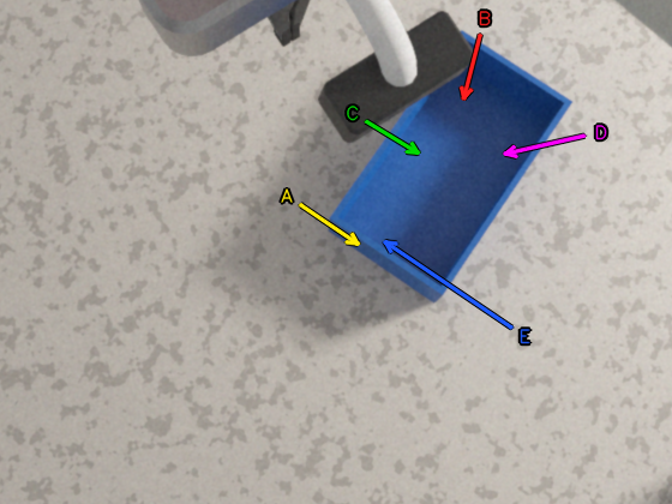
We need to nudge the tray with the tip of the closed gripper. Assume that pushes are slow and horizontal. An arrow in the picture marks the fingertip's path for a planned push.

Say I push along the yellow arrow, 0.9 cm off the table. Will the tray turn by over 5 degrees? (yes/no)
yes
